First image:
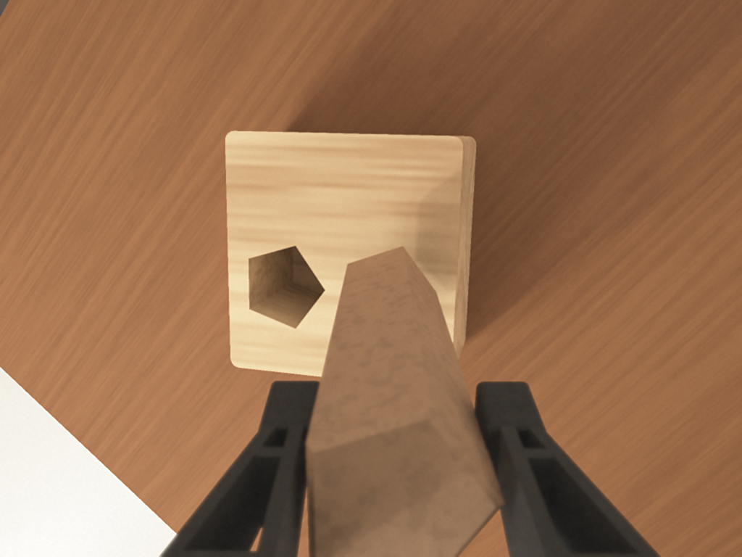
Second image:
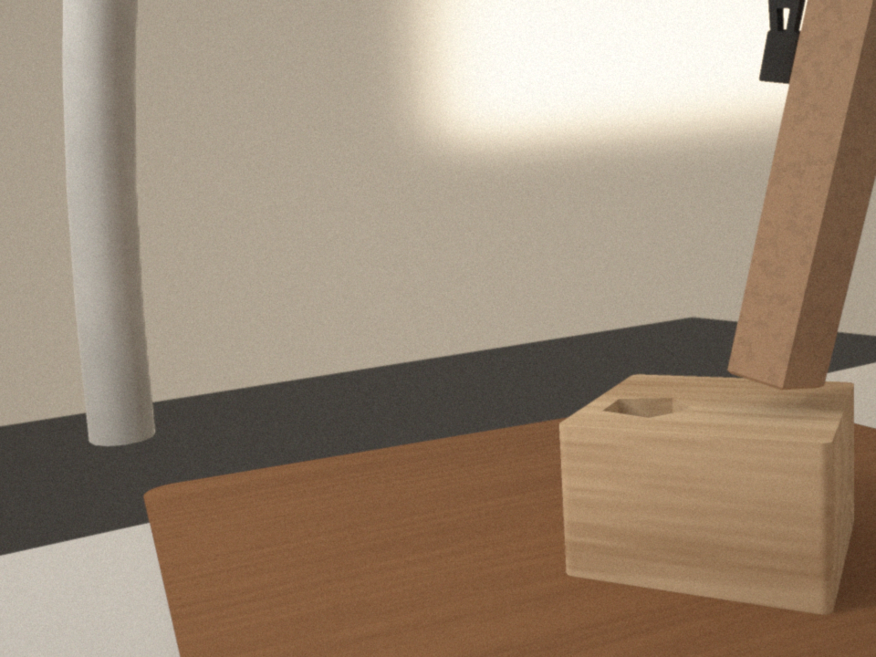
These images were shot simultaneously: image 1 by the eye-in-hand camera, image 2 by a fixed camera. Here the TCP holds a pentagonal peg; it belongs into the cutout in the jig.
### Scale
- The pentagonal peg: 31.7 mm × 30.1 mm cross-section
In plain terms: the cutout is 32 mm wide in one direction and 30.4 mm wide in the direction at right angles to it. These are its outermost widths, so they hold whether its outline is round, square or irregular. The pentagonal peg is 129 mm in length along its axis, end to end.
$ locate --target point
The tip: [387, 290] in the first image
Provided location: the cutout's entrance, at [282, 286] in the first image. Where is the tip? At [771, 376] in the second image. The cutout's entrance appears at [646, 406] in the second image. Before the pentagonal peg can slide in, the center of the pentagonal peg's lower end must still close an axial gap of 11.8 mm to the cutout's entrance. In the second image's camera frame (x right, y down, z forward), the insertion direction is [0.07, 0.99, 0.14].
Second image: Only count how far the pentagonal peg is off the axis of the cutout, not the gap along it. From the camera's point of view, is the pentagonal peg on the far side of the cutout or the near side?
The near side
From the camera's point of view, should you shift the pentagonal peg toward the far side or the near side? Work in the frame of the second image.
The far side
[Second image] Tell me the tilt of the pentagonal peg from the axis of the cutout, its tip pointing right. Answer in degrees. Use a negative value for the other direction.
-12
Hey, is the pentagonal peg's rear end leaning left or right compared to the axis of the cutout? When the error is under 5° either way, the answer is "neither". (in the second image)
right
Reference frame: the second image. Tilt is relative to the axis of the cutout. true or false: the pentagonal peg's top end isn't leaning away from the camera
true
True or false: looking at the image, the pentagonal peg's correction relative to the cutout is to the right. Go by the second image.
False
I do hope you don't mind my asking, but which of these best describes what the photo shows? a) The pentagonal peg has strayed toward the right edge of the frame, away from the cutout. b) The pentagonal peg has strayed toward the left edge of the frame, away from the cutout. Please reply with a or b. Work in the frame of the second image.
a
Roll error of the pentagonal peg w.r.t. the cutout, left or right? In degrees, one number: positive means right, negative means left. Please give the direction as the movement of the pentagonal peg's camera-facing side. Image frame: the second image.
1
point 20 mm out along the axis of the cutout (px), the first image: [261, 299]
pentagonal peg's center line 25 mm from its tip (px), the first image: [388, 311]
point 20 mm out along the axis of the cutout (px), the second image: [644, 352]
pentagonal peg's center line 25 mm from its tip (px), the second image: [788, 306]
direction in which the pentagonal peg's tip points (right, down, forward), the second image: [-0.12, 0.96, 0.26]
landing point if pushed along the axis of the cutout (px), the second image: [772, 410]
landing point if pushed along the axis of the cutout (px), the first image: [394, 283]
